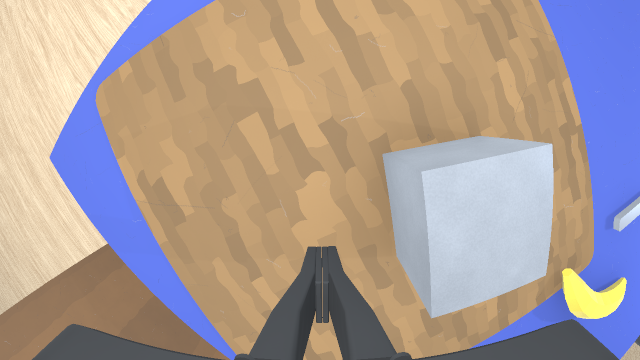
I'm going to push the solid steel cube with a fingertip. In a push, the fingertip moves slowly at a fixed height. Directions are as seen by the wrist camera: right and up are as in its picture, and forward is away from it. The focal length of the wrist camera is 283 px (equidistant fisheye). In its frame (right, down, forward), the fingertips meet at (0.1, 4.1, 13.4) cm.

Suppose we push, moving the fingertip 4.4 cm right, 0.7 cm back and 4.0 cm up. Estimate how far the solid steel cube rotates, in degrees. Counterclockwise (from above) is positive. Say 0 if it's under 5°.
-22

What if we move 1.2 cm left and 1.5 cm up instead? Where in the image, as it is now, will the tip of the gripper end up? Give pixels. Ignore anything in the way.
(298, 235)

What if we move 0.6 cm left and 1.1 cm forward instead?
(311, 258)

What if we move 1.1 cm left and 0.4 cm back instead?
(298, 267)
